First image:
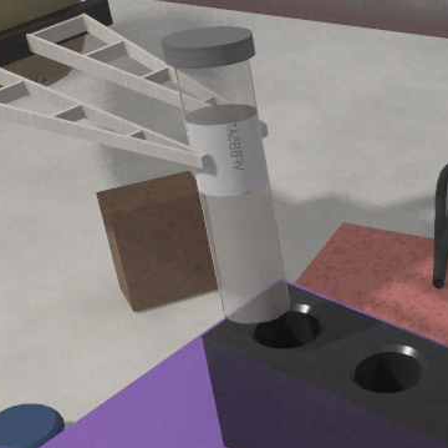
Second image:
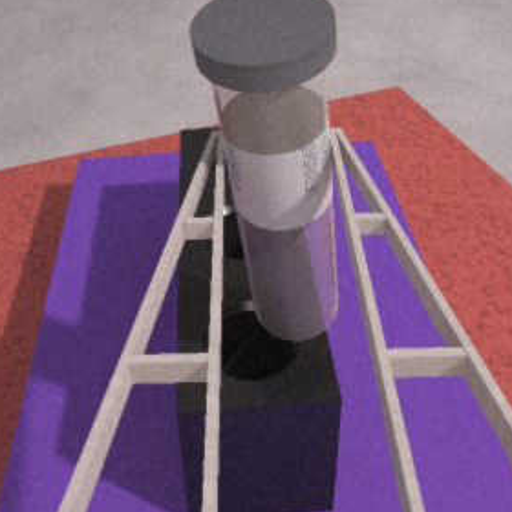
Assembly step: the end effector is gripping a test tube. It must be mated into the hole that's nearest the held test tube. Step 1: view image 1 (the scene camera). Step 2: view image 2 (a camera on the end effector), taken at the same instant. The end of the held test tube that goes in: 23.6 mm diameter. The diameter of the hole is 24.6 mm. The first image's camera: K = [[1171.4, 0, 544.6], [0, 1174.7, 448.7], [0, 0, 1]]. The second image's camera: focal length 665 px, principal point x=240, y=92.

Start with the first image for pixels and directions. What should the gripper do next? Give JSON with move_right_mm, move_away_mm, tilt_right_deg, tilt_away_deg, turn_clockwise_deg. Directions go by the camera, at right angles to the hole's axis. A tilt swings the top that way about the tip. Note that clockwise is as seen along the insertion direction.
{"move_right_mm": 9.8, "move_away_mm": 8.3, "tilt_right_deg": 1, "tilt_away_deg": -10, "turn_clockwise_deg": 0}
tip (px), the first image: x=257, y=310
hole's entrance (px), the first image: x=287, y=325
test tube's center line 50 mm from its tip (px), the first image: x=232, y=175
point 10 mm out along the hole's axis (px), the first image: x=284, y=303
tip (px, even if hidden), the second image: x=296, y=304
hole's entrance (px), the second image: x=251, y=338
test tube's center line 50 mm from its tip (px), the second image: x=281, y=182
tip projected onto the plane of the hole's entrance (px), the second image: x=295, y=337
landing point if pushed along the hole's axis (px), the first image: x=262, y=342

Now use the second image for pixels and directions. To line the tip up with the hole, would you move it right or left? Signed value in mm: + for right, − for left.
-12.8

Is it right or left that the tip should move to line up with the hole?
left
